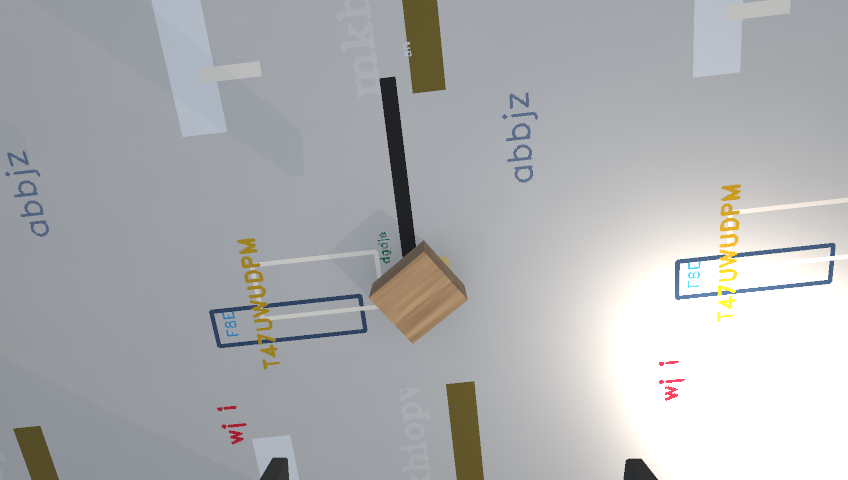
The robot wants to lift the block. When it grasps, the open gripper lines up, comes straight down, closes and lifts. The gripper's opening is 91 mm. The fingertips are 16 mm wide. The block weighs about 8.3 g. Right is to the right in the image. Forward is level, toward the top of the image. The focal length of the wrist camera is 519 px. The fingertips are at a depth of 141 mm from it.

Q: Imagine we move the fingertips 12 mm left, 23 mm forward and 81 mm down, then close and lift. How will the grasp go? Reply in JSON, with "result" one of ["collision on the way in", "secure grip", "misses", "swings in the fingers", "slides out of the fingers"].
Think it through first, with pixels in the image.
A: Open fingertips: [304, 293] and [525, 294]
Their height above the table: 12 mm
Way in: clear.
The fingers overlap it by 5 mm from their tips.
Width at the pads: 39 mm
Once gripped, the pads press on it head-on.
Weight: about 8.3 g
Center of mass: [418, 291], 0 mm horizontally from the middle of where it's gripped
The pads can hold that.
Answer: {"result": "secure grip"}

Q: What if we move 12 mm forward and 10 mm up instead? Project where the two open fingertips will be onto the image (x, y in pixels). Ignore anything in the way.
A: [276, 465] and [642, 467]

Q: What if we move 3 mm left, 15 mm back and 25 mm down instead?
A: [303, 462] and [581, 463]

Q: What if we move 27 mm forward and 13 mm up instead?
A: [267, 422] and [655, 424]

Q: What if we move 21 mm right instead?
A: [367, 478] and [701, 479]

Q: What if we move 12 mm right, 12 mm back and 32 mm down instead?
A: [351, 440] and [620, 441]
